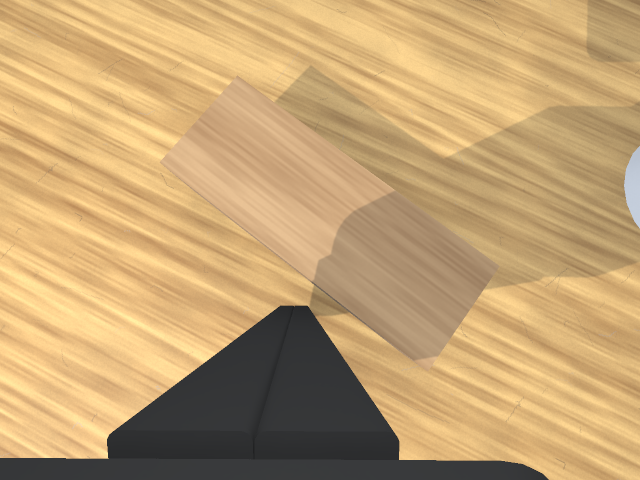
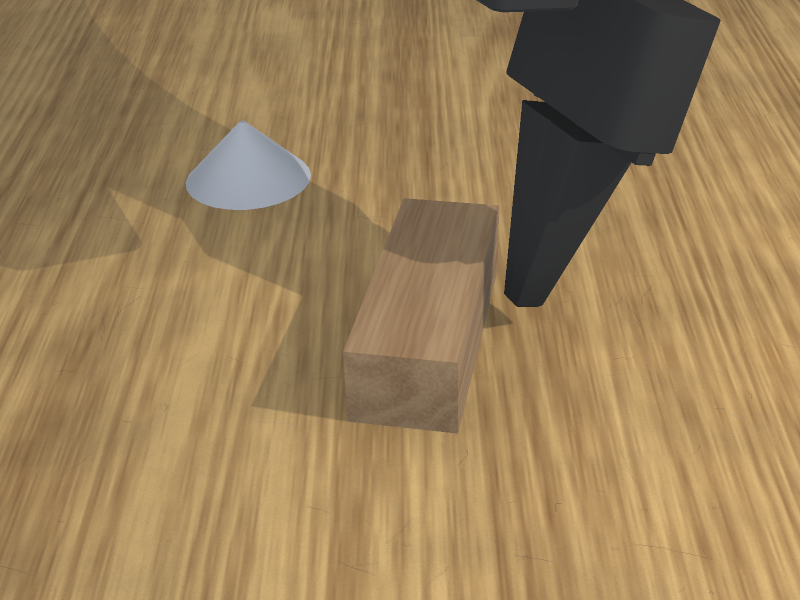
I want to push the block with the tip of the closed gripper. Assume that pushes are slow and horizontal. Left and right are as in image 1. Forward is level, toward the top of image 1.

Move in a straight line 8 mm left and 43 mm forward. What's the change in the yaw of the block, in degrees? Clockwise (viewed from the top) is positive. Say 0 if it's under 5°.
15

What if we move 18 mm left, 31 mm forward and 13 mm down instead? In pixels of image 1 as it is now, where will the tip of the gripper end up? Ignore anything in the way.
[261, 254]

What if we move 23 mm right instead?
[346, 320]

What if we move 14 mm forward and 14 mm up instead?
[292, 287]
